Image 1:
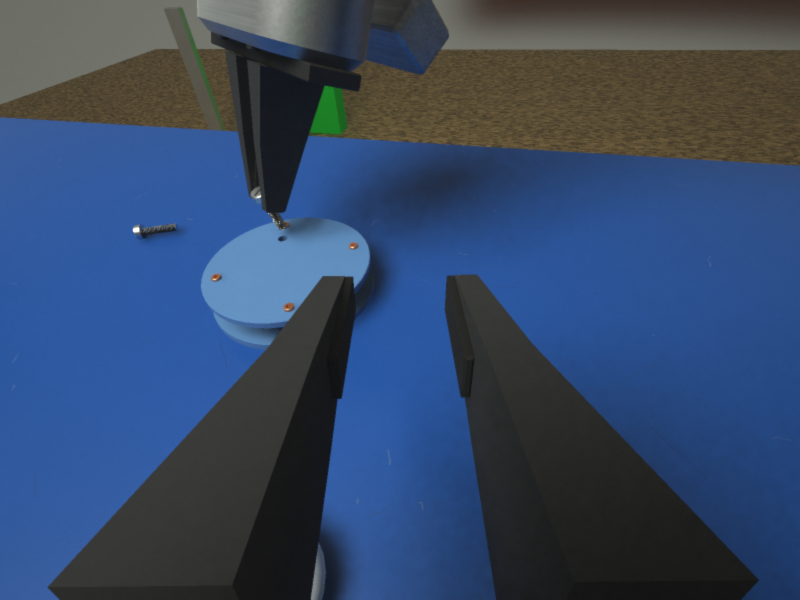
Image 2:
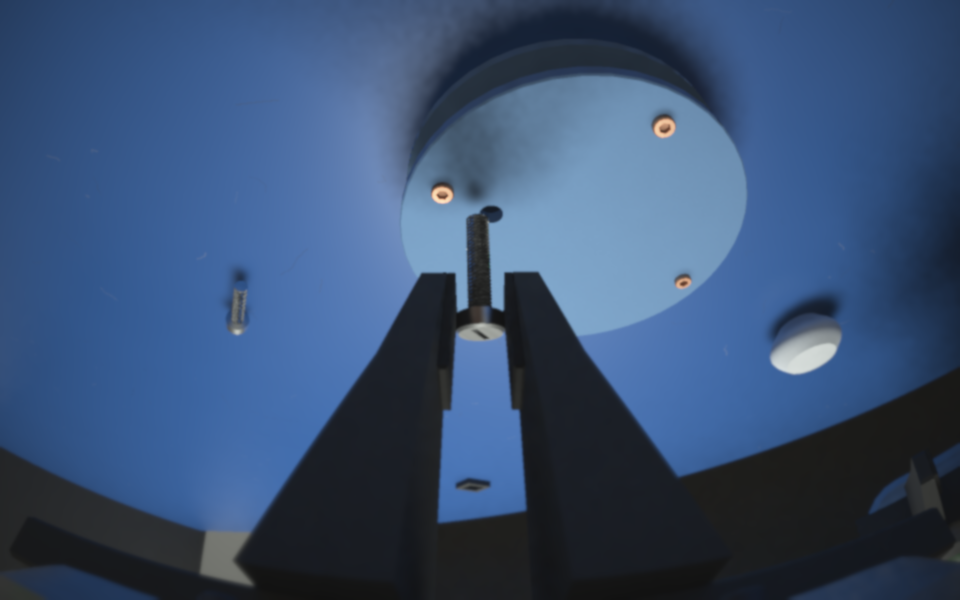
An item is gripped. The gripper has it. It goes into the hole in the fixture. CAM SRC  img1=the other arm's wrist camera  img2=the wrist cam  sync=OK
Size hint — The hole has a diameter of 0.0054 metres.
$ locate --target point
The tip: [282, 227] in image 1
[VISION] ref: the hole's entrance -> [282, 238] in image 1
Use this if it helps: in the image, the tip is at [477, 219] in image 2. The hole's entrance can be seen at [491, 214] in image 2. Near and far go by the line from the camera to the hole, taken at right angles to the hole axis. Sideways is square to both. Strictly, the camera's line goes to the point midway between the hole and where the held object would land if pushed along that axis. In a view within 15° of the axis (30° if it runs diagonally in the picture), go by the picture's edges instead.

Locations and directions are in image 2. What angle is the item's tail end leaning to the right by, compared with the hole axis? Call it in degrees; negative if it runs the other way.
1

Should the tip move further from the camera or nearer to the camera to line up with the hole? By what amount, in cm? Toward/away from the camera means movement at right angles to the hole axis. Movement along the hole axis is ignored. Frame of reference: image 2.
Further, 0.29 cm

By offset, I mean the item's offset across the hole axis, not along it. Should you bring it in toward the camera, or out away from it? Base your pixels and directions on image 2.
Out away from it

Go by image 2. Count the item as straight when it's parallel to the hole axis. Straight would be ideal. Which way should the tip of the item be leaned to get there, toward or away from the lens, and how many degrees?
Away from the lens, 15°

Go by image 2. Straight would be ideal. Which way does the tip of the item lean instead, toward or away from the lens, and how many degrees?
Toward the lens, 15°

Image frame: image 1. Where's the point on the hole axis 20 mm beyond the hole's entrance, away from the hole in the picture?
[272, 207]

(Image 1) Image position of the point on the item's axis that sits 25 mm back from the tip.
[259, 192]

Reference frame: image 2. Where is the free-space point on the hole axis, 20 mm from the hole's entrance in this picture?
[493, 282]

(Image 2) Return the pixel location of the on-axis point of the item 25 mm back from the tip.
[480, 330]

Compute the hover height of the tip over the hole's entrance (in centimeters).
0.47 cm

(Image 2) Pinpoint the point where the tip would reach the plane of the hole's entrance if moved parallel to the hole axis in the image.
[477, 204]

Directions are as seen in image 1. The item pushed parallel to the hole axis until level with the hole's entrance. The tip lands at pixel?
[284, 234]

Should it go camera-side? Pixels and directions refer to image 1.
Yes.

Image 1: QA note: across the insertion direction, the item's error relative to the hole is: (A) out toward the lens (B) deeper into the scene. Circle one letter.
B

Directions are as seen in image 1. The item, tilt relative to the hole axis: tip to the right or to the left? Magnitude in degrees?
Right, 14°
